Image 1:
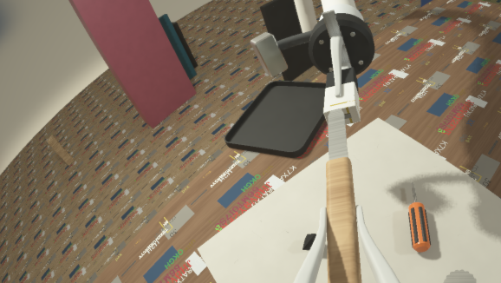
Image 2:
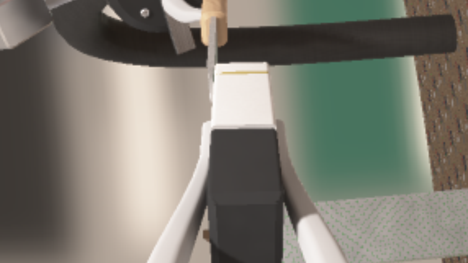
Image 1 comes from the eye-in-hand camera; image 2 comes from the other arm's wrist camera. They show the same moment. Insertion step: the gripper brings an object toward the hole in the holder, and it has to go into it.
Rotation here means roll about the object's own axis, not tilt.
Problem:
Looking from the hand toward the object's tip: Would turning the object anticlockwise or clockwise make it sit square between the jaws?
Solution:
clockwise
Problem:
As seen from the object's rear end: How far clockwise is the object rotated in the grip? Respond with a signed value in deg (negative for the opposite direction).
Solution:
-12
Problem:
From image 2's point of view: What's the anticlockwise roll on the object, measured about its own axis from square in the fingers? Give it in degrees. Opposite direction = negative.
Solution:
-12
